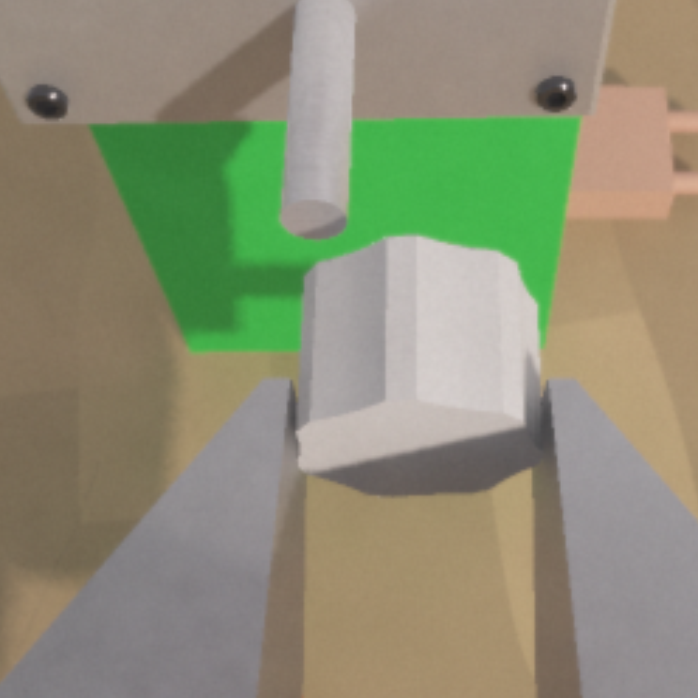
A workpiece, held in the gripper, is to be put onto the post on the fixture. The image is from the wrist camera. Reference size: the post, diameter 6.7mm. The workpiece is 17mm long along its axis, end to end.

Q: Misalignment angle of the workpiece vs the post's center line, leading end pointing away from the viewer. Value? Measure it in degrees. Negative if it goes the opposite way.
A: -1.2
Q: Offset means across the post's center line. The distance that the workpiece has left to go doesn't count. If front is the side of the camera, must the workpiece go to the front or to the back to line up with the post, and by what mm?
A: To the front, 6.5 mm.
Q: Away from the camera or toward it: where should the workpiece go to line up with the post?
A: Toward it
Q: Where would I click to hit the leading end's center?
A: [417, 301]
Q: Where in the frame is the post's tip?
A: [313, 220]
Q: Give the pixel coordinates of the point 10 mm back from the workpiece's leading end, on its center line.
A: [417, 388]
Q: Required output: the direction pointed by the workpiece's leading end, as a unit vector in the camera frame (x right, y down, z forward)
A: [0.00, -0.91, 0.41]
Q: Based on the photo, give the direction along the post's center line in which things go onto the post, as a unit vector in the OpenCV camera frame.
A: [0.00, -0.90, 0.43]
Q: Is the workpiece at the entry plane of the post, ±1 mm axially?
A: No
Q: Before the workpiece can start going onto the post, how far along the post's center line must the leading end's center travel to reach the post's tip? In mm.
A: 4.9 mm
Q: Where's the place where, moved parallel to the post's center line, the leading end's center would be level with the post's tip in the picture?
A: [417, 261]
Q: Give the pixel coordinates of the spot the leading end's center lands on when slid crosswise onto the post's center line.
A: [311, 262]
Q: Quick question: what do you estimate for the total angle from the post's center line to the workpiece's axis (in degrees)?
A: 1.2
